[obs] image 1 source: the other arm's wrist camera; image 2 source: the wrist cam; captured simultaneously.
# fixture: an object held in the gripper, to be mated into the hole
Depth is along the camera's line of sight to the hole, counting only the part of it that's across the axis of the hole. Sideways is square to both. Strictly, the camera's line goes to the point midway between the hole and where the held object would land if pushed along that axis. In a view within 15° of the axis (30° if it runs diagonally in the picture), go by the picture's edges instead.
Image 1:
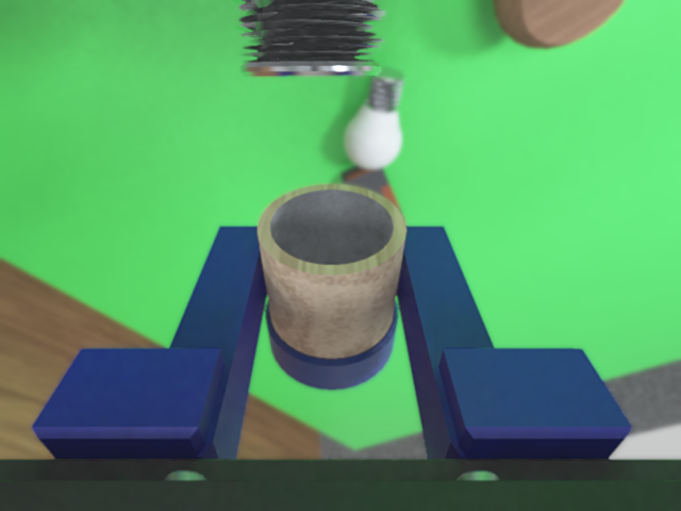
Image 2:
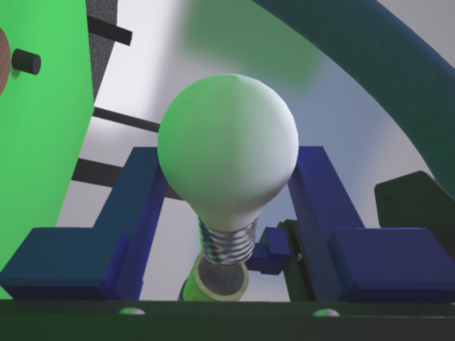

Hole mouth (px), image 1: (331, 222)
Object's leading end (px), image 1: (311, 76)
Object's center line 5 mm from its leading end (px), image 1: (310, 44)
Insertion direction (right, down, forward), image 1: [0.00, 0.75, 0.66]
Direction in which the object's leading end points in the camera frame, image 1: [0.01, 0.91, 0.40]
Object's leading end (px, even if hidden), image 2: (227, 244)
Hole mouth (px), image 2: (221, 271)
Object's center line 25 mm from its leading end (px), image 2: (227, 207)
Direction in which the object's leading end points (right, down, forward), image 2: [0.01, 0.79, 0.61]
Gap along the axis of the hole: 2.9 cm
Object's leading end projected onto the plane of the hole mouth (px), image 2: (211, 276)
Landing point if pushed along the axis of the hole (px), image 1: (315, 207)
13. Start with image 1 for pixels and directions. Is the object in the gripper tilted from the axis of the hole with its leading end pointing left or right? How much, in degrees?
0.0°
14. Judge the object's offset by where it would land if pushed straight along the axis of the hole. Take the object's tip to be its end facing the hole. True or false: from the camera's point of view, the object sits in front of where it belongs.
False
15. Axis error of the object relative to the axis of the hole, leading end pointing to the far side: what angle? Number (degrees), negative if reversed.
-17.5
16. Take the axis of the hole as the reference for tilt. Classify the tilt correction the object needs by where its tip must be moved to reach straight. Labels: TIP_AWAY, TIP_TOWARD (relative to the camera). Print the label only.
TIP_AWAY
